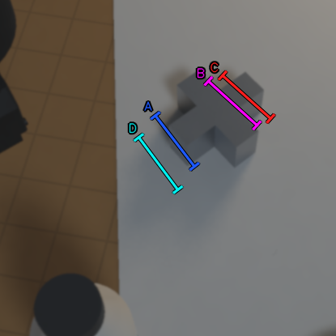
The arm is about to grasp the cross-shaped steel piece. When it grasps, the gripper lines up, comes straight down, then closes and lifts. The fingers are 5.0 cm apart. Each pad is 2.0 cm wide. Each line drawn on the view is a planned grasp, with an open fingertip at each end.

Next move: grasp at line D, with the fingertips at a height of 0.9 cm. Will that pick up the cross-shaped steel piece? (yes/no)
no
